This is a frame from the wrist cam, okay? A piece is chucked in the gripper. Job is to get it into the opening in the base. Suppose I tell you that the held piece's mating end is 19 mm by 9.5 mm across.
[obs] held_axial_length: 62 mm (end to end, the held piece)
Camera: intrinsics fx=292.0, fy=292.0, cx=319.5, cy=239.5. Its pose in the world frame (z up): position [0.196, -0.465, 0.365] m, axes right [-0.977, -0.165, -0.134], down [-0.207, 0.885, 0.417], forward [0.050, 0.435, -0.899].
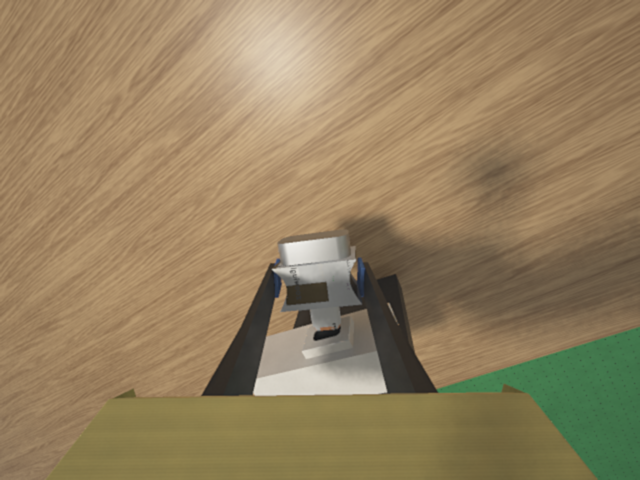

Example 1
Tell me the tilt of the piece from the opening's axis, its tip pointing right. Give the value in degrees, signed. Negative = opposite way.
-18

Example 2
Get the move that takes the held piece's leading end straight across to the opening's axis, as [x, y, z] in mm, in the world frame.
[2.0, 1.3, 0.4]

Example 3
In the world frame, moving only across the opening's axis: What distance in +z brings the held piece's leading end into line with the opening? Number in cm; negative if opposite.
+0.04

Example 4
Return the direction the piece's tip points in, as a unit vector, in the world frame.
[-0.34, 0.92, 0.21]

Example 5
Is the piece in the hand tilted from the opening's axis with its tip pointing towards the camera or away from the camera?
towards

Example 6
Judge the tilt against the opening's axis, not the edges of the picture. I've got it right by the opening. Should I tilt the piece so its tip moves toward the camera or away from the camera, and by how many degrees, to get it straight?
Tip away from the camera, 5°

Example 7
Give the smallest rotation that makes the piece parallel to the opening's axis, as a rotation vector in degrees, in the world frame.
[-10, -7, 14]

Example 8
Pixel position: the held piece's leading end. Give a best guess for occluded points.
(327, 326)

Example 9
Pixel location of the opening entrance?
(326, 332)

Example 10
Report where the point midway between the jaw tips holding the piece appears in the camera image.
(319, 271)

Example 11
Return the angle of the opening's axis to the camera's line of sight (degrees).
54°

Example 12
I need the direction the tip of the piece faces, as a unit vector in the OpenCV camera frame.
[0.15, 0.97, 0.19]

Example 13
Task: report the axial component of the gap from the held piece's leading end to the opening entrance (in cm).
0.42 cm

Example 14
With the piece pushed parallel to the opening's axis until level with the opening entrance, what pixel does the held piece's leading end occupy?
(330, 331)

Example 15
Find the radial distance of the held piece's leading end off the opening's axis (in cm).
0.24 cm
